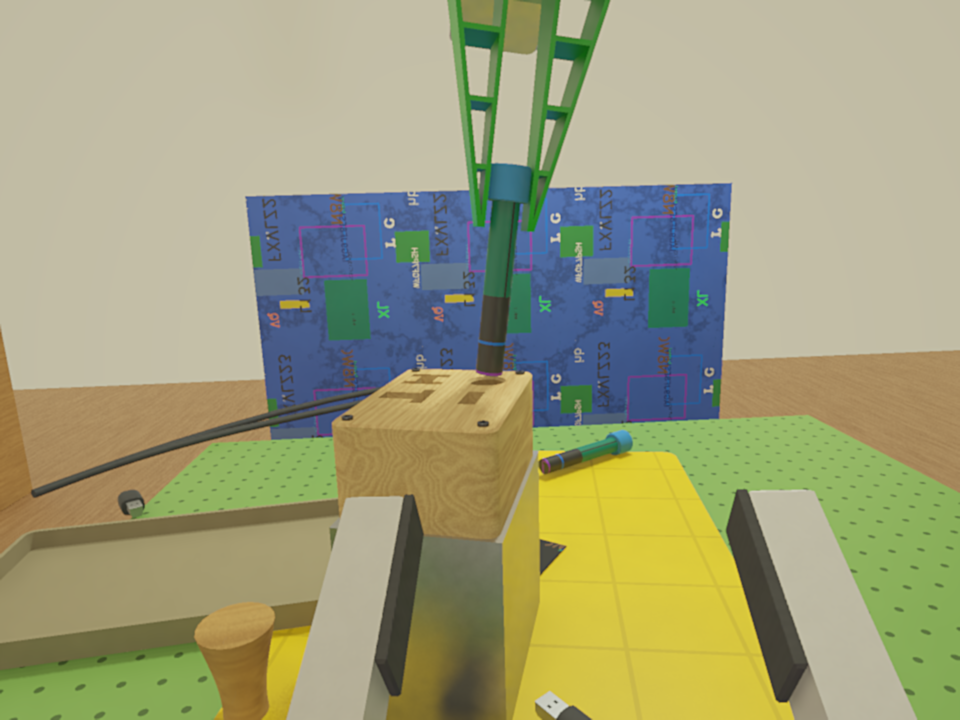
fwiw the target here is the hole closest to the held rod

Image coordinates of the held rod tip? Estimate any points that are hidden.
(489,373)

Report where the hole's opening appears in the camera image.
(486,380)

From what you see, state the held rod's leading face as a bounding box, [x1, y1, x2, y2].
[475, 369, 502, 376]

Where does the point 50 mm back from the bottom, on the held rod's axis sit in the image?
(500,260)

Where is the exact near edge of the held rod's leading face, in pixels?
(489,376)

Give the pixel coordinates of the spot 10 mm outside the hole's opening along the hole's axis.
(486,358)

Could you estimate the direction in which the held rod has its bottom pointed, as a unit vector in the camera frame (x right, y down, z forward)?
[-0.09, 0.97, 0.20]

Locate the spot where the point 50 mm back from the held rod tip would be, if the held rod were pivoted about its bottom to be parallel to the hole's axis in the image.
(485,260)

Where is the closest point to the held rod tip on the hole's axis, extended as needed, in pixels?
(486,375)

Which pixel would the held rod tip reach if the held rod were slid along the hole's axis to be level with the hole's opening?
(489,378)

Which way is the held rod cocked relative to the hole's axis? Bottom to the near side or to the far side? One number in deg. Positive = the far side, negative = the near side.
0

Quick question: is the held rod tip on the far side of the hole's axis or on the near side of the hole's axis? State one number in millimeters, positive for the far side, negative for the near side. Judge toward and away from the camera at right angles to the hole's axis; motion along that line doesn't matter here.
3.5

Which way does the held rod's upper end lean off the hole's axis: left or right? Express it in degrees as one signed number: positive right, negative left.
7
